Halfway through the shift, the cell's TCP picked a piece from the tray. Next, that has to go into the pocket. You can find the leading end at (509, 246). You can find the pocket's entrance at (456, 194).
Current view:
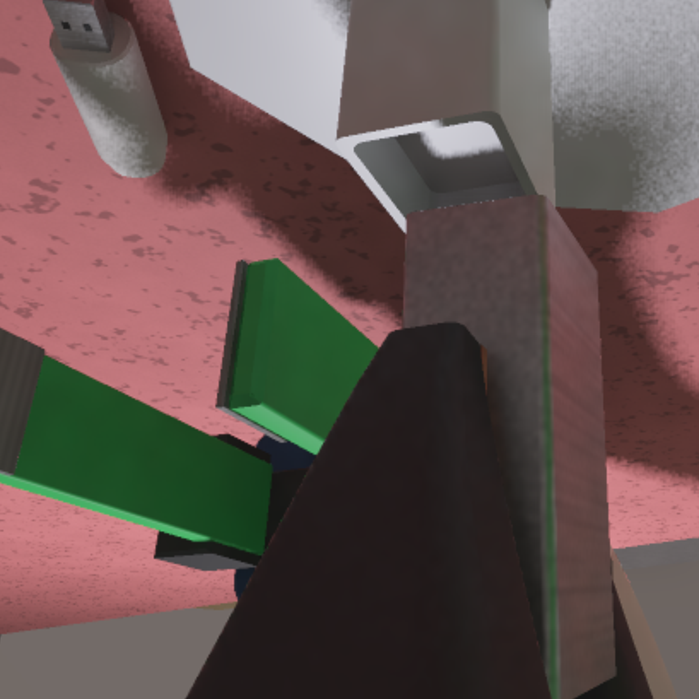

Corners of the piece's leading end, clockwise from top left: (401, 212), (545, 192), (599, 274), (483, 287)
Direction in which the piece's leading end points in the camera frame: [0.00, -0.94, 0.34]
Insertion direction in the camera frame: [0.00, -0.89, 0.46]
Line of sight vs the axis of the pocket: 58°
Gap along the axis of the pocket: 8.6 mm
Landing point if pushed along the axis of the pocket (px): (509, 184)
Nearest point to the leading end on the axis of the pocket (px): (454, 255)

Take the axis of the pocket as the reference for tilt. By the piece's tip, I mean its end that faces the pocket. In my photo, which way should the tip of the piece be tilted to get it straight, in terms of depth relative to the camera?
Away from the camera

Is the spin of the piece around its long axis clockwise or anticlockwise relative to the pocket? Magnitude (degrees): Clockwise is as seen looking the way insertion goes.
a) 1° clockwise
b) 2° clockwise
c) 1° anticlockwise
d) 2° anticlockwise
d

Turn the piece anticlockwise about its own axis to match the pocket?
No

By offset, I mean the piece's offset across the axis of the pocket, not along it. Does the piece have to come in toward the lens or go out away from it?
out

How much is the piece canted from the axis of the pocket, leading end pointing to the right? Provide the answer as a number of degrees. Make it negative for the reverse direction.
0
